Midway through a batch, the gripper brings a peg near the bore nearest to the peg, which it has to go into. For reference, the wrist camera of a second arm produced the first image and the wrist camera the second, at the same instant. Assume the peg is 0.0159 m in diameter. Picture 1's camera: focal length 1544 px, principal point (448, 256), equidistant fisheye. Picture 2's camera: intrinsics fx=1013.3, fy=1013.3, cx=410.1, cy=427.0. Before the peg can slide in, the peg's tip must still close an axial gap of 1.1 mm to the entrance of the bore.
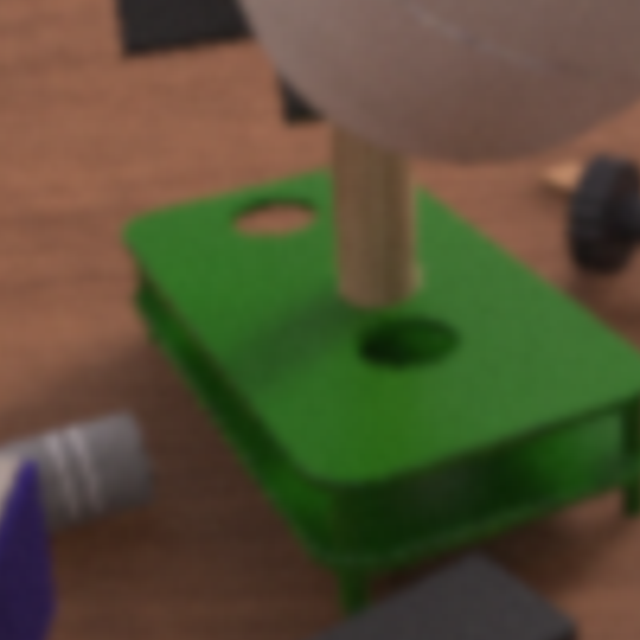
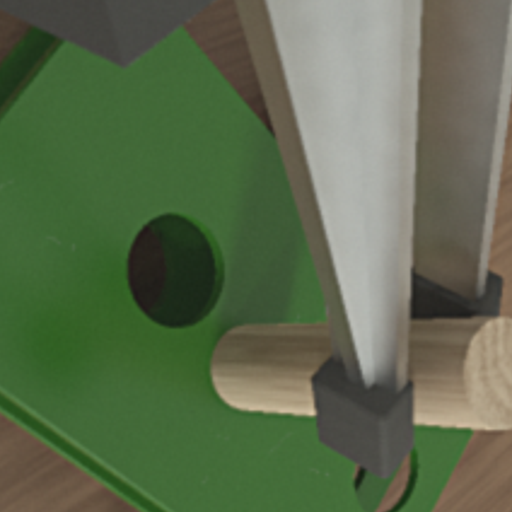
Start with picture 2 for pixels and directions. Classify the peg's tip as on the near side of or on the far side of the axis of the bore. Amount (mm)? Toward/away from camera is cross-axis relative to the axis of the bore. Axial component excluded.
far side, 16.5 mm
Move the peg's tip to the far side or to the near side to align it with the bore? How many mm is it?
near side, 16.5 mm
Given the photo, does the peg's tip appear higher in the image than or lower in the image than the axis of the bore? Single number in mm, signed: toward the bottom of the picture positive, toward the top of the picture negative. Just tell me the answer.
+16.0
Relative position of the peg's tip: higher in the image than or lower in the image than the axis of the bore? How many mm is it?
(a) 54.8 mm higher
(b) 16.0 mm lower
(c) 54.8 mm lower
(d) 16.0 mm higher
b
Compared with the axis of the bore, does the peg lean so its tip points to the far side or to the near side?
far side
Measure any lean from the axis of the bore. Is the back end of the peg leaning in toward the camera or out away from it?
toward
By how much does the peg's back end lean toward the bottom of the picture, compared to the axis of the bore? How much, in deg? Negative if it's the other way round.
-4
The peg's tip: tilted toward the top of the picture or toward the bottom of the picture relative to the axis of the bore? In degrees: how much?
down, 4 degrees
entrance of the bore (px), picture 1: (406, 342)
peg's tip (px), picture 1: (378, 285)
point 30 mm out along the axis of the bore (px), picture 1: (395, 195)
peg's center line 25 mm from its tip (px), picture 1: (372, 175)
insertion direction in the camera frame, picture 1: [0.06, 0.90, 0.43]
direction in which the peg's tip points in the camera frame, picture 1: [0.02, 0.85, 0.53]
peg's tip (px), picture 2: (247, 367)
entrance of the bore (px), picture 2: (177, 271)
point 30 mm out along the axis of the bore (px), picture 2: (286, 276)
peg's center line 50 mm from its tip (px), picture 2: (429, 372)
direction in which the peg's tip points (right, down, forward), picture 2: [-0.67, -0.06, 0.74]
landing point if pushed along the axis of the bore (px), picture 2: (244, 367)
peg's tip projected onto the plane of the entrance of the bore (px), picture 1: (378, 290)
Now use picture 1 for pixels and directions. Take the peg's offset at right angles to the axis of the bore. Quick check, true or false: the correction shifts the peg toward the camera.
True
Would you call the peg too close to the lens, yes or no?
No
